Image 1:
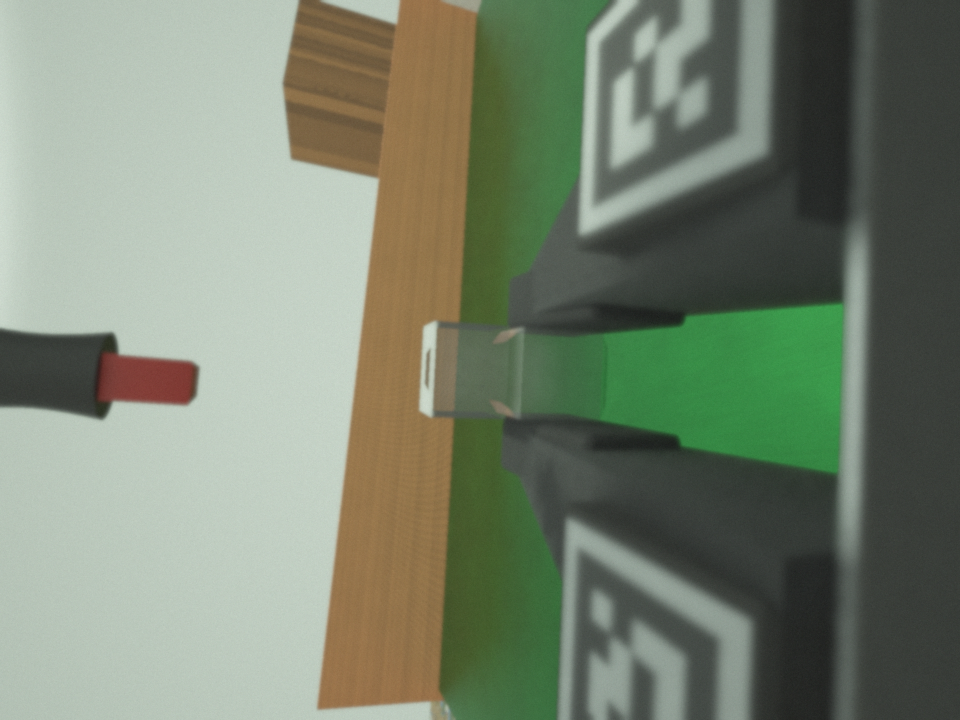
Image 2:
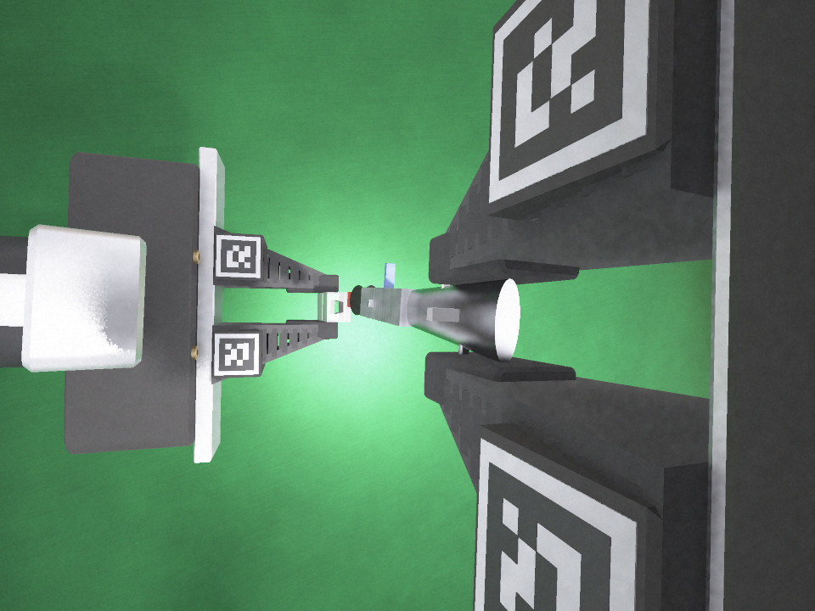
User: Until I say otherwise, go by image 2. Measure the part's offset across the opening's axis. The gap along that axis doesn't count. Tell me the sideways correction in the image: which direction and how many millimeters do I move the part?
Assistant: Right, 1 mm
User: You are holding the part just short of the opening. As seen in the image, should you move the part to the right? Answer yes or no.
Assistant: Yes
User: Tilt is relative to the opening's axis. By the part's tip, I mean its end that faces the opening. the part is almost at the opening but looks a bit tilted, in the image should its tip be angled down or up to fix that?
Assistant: its tip should be angled down.
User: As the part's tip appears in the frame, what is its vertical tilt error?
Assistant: Tip tilted up
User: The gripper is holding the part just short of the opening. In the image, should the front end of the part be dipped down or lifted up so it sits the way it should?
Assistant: down
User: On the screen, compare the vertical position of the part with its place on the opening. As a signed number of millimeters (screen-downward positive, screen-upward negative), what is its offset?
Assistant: -3 mm
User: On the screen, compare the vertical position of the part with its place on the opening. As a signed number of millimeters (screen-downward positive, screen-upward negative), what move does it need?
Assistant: +3 mm
